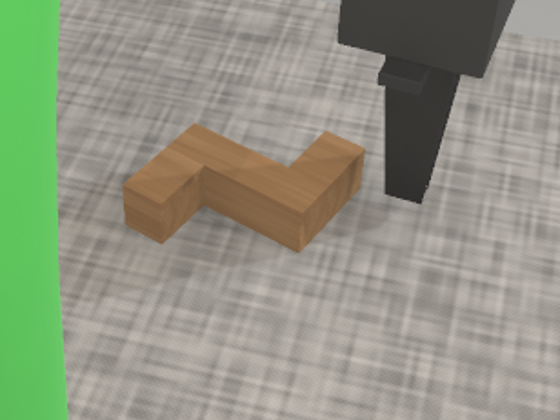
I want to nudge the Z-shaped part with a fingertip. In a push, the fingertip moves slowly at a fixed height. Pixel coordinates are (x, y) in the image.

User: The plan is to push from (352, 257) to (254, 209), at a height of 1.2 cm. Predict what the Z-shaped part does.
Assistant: It slides, and turns clockwise by about 10° (seen from above).
